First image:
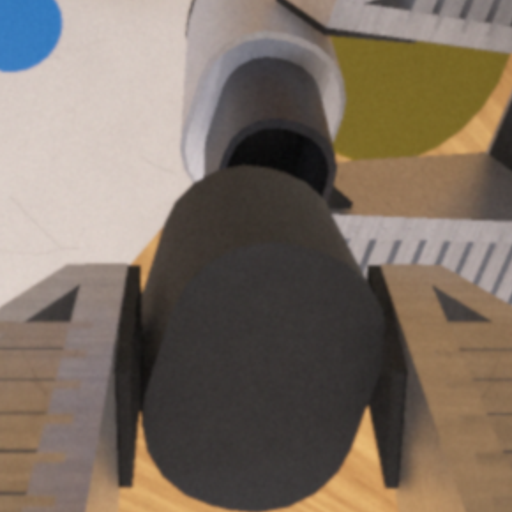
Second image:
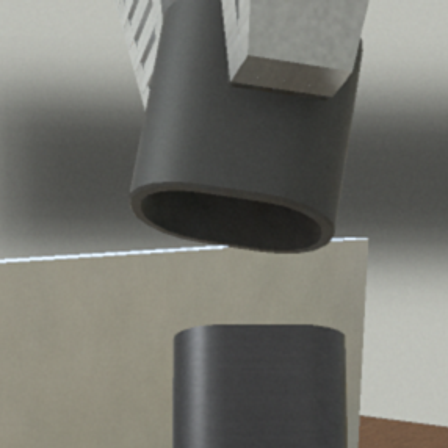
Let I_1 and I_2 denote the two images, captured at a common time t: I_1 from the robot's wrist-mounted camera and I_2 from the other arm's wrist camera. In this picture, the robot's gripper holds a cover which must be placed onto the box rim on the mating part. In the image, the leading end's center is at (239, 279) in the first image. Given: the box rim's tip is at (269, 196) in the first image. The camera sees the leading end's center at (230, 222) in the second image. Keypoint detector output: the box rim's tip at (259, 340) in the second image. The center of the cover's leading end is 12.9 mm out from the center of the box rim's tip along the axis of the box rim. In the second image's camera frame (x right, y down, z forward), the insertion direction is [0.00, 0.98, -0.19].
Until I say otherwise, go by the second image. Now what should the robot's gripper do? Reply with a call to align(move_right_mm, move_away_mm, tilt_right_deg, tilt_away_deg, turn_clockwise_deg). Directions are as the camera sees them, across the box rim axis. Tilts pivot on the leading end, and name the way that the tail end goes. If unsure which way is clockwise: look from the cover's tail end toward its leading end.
align(2.7, -2.5, -9, 1, -1)
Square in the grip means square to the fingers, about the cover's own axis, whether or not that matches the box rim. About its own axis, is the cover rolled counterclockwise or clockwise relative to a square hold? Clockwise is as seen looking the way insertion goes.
Clockwise
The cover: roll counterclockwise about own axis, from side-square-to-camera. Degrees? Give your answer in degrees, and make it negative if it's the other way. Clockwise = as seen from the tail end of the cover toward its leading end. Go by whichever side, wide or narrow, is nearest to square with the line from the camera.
-4
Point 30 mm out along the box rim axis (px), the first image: (287, 375)
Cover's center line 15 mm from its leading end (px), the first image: (256, 352)
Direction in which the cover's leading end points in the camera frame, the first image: [-0.07, -0.24, 0.97]
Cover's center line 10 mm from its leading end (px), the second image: (246, 129)
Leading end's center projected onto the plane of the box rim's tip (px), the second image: (230, 347)
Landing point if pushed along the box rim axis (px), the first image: (236, 213)
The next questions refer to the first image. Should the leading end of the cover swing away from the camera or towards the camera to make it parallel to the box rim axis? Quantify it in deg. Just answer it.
Towards, 8 degrees
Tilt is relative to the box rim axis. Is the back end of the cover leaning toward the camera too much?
Yes
